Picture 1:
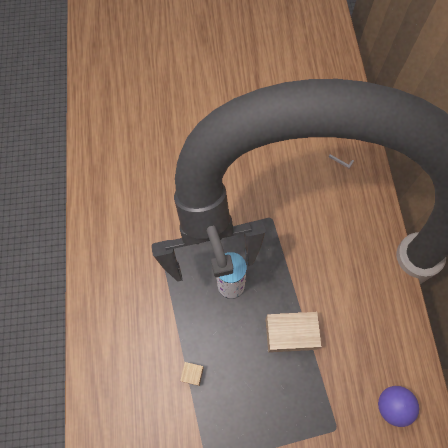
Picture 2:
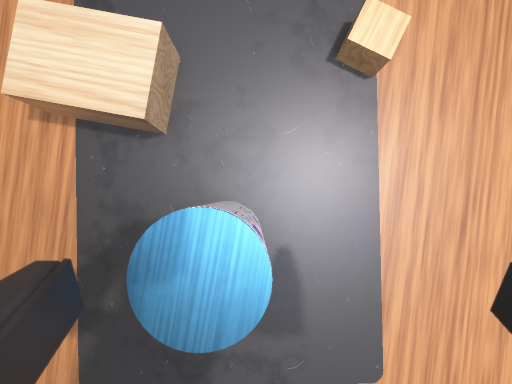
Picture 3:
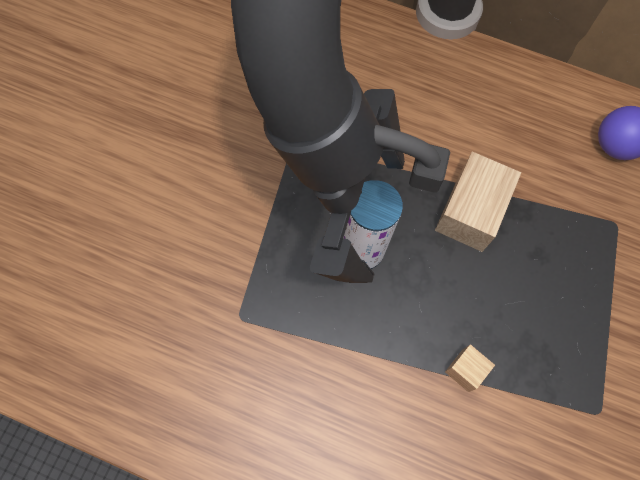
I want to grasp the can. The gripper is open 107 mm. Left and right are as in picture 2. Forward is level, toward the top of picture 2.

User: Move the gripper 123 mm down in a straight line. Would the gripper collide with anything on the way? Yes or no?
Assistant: Yes
